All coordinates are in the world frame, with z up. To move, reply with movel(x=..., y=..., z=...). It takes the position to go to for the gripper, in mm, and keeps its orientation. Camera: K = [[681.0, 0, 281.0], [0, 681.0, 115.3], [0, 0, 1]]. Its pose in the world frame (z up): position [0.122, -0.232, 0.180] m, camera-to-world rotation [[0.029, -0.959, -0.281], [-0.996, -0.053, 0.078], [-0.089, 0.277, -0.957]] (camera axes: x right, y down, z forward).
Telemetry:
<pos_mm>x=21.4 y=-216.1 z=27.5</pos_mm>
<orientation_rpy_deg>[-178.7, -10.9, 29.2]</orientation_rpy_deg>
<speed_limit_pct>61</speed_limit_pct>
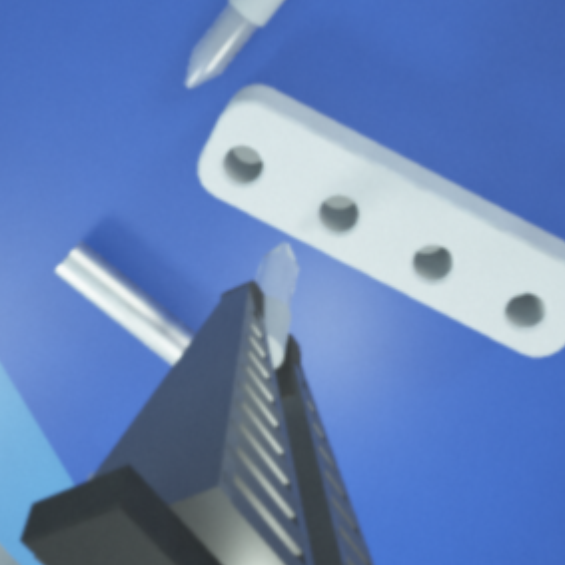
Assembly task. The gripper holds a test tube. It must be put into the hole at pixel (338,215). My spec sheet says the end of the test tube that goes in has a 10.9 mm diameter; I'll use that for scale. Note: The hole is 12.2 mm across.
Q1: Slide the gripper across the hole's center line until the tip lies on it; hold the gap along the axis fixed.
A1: movel(x=30.6, y=-231.6, z=27.5)
